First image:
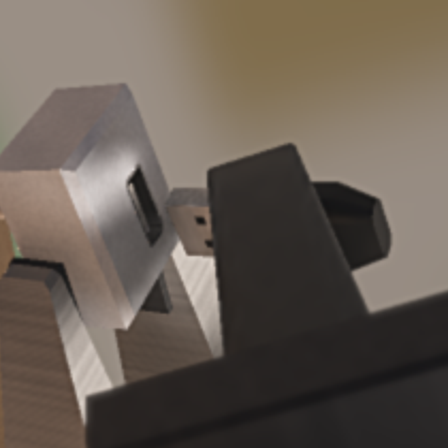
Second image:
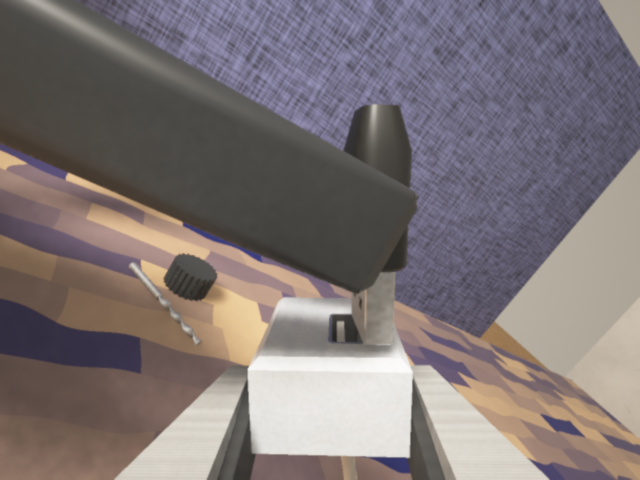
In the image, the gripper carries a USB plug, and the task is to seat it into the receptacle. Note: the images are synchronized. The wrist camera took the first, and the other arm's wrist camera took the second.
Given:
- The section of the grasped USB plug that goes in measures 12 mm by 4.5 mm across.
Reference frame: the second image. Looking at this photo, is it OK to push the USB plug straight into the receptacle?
No. Swing the USB plug's tail end 2 degrees away from the camera, pivoting on its leading end. Roll it 7 degrees clockwise, as seen from its tail end. Shift the USB plug 0.0043 m left and 0.0062 m away from the camera. Then push it straight in.

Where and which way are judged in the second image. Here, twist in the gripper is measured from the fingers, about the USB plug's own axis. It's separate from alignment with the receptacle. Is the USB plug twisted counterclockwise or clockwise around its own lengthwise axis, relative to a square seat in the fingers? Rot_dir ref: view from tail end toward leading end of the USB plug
counterclockwise

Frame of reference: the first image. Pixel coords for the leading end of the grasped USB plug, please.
(179, 221)

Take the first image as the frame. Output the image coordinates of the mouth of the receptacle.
(145, 205)

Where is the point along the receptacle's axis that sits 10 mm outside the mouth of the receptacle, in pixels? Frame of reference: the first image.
(198, 204)

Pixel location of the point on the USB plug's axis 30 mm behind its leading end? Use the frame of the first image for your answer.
(351, 227)

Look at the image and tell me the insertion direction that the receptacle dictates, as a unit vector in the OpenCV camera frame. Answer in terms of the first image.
[-0.82, 0.11, 0.56]

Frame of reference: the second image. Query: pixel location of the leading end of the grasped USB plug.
(370, 328)

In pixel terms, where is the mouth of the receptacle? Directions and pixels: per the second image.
(345, 327)

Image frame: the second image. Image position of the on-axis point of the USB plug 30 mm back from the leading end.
(374, 143)

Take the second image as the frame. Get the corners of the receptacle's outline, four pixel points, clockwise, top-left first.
(332, 314), (357, 314), (361, 342), (331, 342)

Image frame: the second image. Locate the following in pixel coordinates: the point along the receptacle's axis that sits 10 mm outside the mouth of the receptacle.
(345, 275)

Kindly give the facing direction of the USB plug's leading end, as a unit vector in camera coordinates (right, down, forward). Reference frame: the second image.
[0.01, 0.98, 0.22]

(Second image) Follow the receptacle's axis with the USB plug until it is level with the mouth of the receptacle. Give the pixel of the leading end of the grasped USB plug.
(369, 342)

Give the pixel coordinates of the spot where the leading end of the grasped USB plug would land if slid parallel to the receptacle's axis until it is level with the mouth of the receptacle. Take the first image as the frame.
(166, 221)
